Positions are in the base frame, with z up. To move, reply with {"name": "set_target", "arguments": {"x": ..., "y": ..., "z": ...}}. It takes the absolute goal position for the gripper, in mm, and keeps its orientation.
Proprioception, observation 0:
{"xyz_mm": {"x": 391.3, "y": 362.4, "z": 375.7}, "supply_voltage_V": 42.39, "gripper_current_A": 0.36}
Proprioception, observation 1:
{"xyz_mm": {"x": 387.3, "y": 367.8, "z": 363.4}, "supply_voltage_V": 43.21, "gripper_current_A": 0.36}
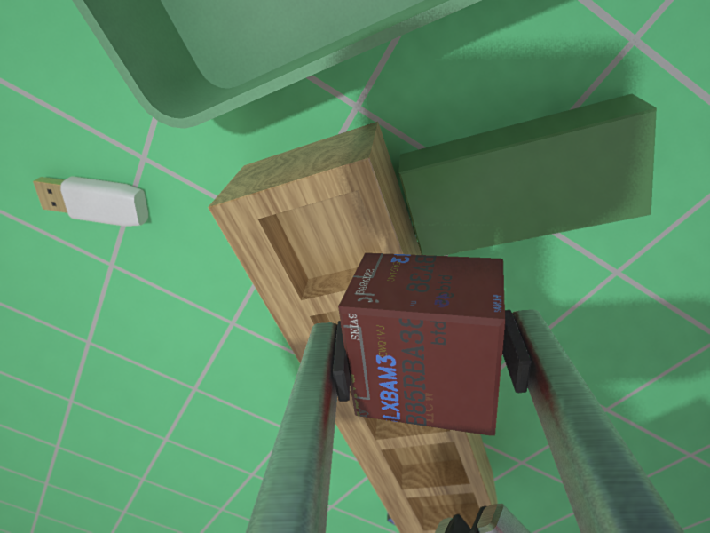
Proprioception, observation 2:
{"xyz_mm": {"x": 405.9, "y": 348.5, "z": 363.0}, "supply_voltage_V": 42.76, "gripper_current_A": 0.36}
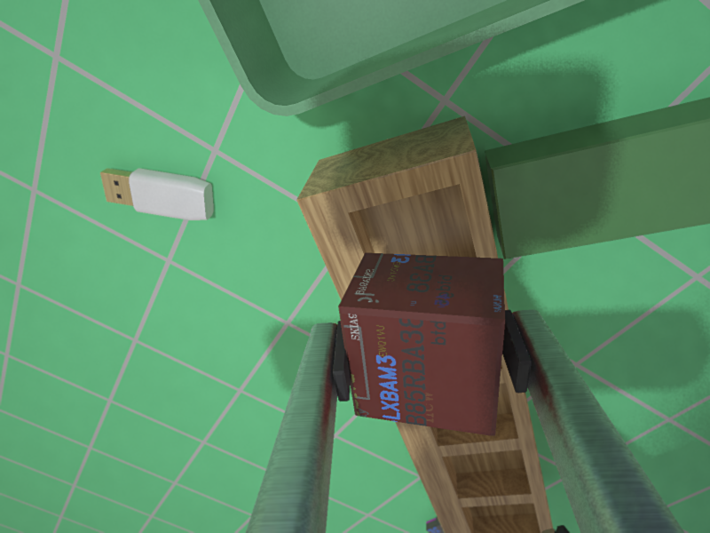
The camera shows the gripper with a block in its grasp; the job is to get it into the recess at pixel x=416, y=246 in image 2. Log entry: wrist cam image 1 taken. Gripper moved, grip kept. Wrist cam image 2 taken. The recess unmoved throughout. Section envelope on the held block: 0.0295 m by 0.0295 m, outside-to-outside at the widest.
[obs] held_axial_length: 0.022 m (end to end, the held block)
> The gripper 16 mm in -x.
{"name": "set_target", "arguments": {"x": 389.9, "y": 348.5, "z": 363.0}}

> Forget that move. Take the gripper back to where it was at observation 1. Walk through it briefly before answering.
Now at {"x": 405.9, "y": 348.5, "z": 363.0}
Move by {"x": -18.6, "y": 19.3, "z": 0.4}
x: 405.9 - 18.6 = 387.3
y: 348.5 + 19.3 = 367.8
z: 363.0 + 0.4 = 363.4
Answer: {"name": "set_target", "arguments": {"x": 387.3, "y": 367.8, "z": 363.4}}
